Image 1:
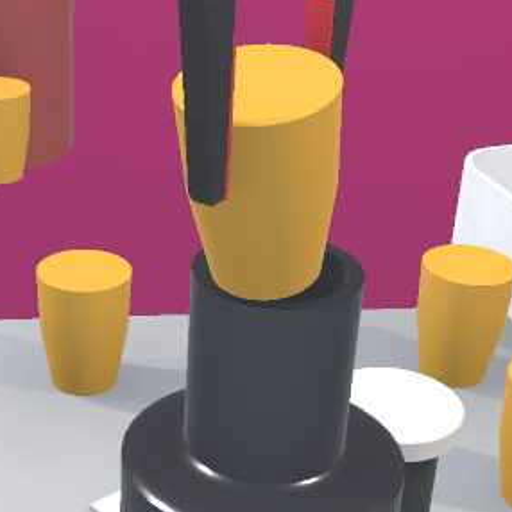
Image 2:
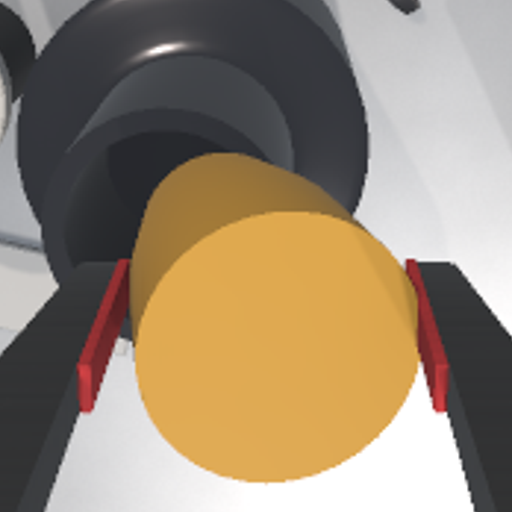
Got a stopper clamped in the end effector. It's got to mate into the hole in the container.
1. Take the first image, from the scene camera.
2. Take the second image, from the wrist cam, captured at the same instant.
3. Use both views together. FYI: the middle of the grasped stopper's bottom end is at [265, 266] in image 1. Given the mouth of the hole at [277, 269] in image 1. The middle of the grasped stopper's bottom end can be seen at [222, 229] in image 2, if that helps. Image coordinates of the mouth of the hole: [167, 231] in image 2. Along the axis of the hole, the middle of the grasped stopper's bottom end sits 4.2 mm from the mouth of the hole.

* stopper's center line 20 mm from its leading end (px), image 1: [261, 182]
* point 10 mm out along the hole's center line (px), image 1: [281, 225]
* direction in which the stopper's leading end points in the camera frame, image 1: [0.11, 0.76, 0.64]
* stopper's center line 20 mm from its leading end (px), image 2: [247, 280]
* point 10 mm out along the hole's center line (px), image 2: [160, 255]
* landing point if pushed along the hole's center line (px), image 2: [223, 220]
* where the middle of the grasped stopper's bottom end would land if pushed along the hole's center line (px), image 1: [264, 285]
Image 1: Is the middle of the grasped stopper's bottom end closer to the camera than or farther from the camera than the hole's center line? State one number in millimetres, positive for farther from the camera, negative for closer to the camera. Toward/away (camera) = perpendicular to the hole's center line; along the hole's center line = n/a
-7.8
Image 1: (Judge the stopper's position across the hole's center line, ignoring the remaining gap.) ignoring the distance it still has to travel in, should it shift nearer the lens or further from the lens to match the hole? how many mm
further from the lens, 7.8 mm
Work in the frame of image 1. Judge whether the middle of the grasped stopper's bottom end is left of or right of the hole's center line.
left
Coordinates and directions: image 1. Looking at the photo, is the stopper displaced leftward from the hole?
Yes
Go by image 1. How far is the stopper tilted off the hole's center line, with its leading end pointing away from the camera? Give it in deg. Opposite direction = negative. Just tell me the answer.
+10
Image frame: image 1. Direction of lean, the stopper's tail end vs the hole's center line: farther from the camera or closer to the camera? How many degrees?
10 degrees closer
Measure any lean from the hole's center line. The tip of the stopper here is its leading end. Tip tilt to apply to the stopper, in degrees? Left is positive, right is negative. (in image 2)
-12°
